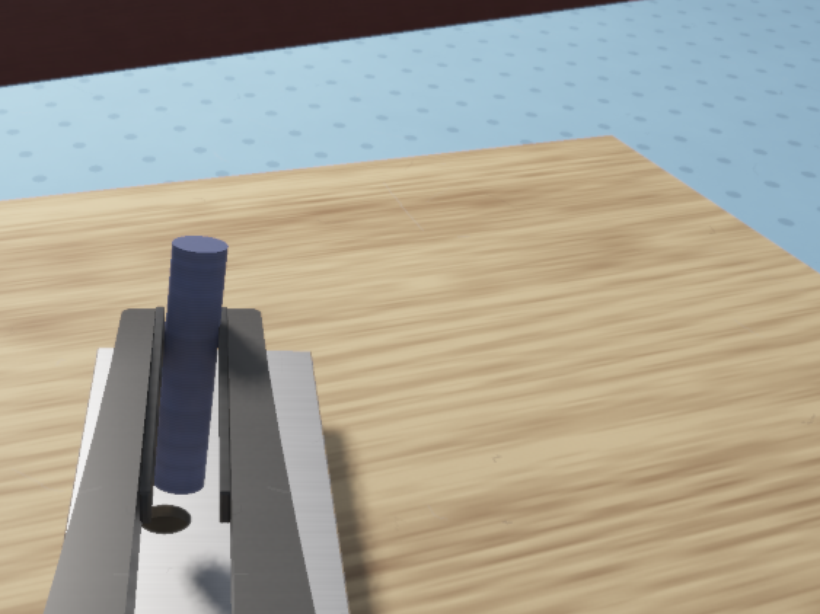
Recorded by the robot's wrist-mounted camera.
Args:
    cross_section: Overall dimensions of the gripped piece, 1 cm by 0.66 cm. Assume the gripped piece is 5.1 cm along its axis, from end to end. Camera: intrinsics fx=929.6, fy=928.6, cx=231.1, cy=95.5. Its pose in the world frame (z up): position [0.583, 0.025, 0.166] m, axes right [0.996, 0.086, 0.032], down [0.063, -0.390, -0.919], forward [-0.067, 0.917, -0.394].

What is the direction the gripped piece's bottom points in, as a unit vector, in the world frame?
[-0.05, -0.12, -0.99]
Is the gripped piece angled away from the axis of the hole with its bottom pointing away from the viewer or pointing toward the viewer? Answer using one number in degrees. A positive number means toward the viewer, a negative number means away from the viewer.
+6
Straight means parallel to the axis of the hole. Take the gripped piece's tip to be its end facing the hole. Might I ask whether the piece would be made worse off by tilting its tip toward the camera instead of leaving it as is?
Yes
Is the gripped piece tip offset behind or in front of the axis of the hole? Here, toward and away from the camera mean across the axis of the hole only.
In front
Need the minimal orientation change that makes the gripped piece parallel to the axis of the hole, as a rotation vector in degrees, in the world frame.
[7, -3, 0]
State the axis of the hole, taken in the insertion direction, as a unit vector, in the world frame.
[0.00, 0.00, -1.00]
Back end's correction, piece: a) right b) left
b
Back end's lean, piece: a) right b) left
a
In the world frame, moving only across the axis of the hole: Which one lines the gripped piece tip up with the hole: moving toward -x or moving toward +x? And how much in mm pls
-x, 2.8 mm
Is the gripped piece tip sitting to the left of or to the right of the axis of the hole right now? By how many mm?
Right, 2.6 mm
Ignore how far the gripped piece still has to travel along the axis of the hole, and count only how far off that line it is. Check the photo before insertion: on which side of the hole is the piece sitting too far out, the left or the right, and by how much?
The right, 2.6 mm
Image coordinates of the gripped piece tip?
(178, 482)
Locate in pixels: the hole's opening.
(164, 519)
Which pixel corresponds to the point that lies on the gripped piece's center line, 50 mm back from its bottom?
(199, 247)
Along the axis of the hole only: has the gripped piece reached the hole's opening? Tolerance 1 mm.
No
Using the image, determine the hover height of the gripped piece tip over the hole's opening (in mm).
11.2 mm
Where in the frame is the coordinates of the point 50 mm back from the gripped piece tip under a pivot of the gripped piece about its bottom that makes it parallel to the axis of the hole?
(181, 262)
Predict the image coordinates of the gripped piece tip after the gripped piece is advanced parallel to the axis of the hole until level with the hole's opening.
(178, 525)
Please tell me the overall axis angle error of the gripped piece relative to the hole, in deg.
7°
